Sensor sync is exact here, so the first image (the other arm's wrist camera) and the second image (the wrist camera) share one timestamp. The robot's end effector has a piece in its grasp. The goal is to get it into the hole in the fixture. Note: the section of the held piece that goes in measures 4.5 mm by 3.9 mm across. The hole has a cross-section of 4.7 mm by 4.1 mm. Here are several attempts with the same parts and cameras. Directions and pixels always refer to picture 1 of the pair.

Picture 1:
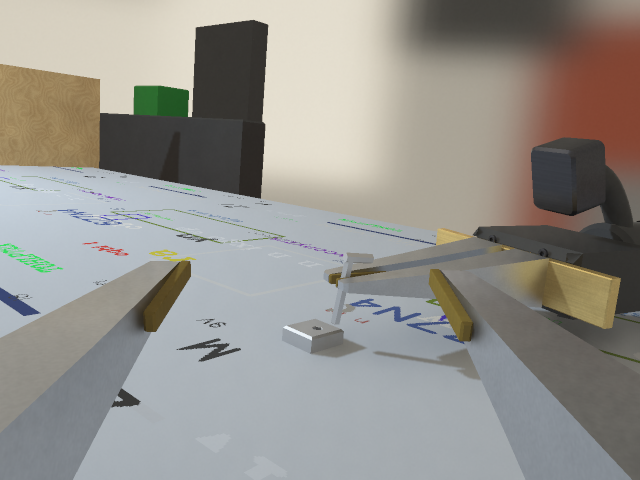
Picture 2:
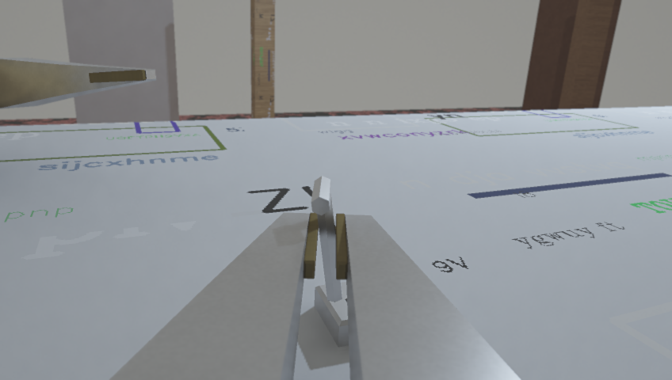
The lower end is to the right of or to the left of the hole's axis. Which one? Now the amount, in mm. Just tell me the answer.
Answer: 7.6 mm right

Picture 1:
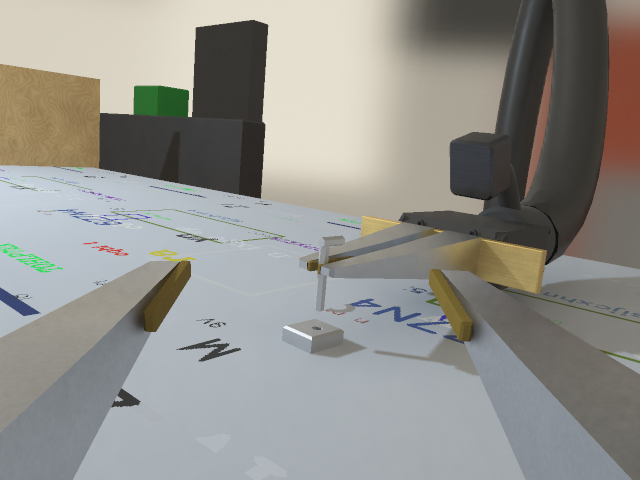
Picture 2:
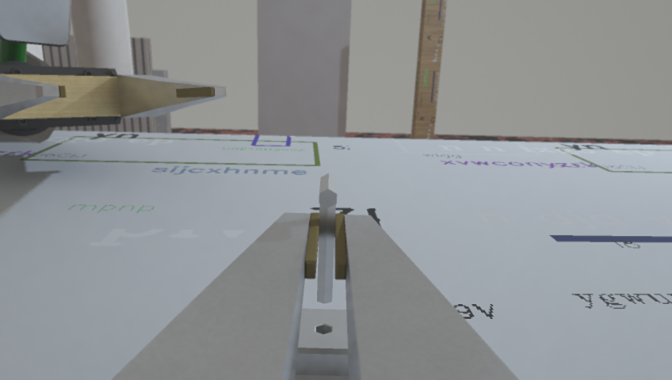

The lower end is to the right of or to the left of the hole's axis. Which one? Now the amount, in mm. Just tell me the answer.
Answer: 0.0 mm

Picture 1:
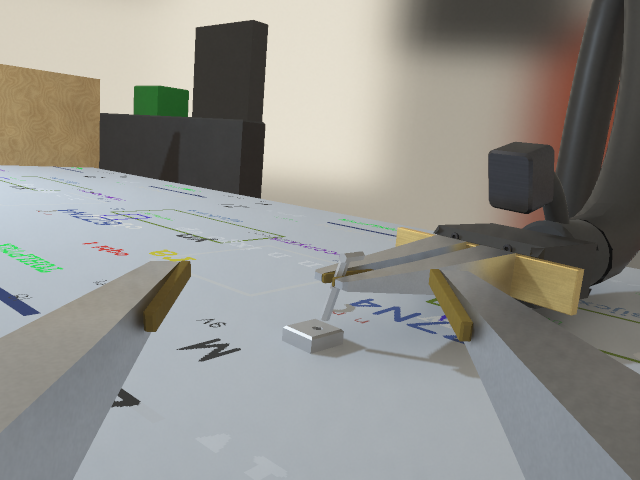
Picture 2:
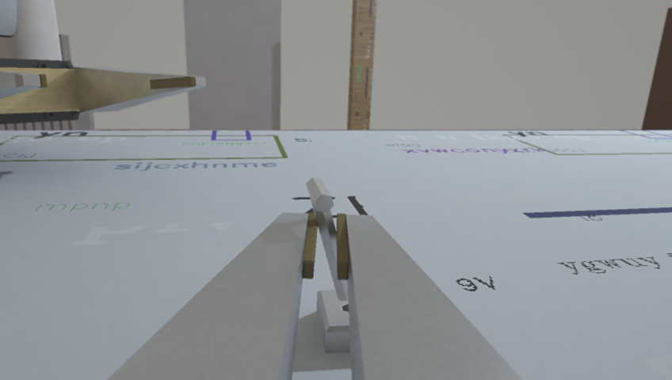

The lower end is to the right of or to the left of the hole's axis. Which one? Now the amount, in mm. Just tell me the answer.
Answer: 2.7 mm right

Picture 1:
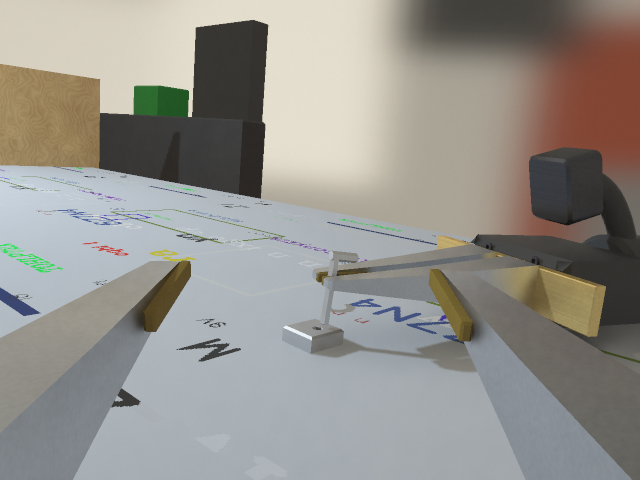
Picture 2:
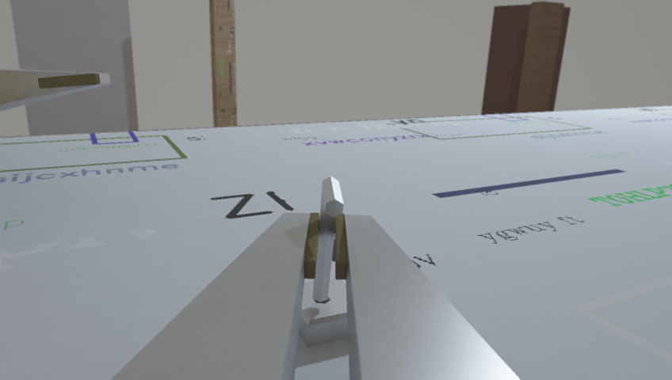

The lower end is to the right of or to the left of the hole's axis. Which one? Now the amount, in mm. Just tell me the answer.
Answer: 2.8 mm right

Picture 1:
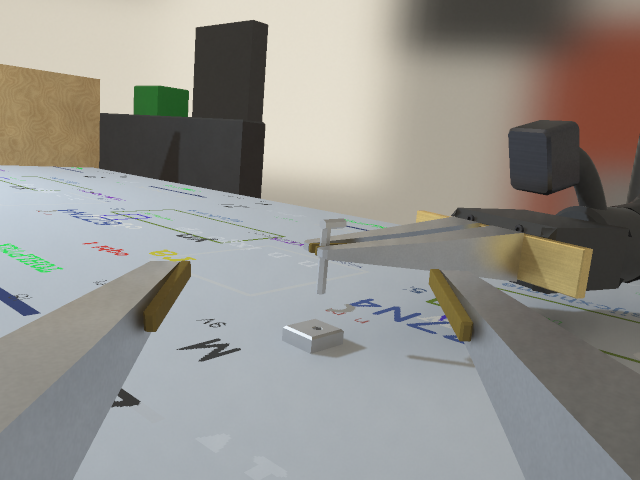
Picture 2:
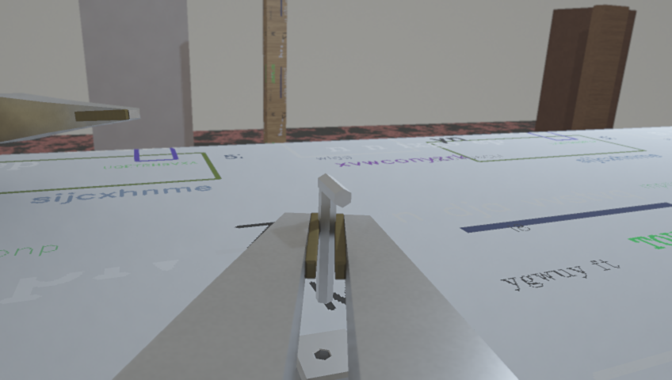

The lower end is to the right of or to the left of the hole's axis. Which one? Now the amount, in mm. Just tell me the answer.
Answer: 0.0 mm
